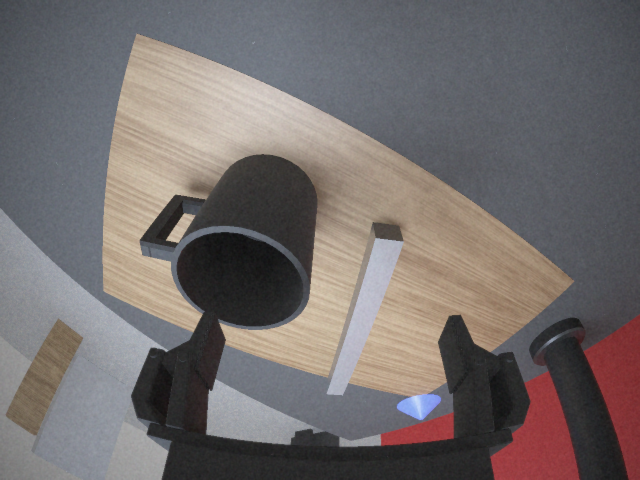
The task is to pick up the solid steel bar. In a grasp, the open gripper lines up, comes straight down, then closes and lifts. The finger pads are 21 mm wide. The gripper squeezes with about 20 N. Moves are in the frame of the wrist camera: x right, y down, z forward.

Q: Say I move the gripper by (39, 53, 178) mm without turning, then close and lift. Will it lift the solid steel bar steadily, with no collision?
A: Yes
